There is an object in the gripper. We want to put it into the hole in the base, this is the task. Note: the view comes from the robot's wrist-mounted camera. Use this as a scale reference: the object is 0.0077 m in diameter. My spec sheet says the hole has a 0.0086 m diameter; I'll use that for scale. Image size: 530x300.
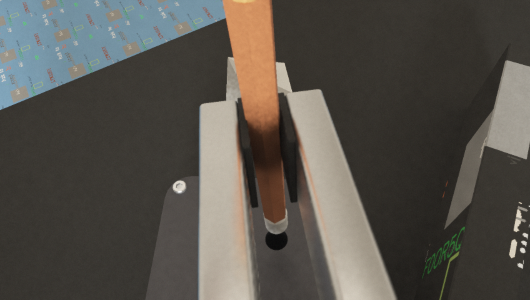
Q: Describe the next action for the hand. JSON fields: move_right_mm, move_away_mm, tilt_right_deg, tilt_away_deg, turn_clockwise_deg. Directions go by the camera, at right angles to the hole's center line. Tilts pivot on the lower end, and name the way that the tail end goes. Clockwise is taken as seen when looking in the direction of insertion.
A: {"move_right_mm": -0.3, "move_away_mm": 0.0, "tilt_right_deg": 2, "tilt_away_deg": 0, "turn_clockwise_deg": 0}
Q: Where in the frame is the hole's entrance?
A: [276, 239]
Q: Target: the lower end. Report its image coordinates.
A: [276, 224]
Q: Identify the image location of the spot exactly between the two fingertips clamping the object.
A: [263, 127]
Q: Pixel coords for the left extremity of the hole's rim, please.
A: [265, 239]
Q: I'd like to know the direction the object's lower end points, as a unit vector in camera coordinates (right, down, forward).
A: [0.07, 0.50, 0.86]
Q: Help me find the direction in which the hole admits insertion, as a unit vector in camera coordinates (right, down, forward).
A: [0.04, 0.50, 0.86]
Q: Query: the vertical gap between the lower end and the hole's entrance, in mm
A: 16
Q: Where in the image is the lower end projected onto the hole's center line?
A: [275, 224]
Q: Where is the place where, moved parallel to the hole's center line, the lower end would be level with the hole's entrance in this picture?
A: [277, 239]
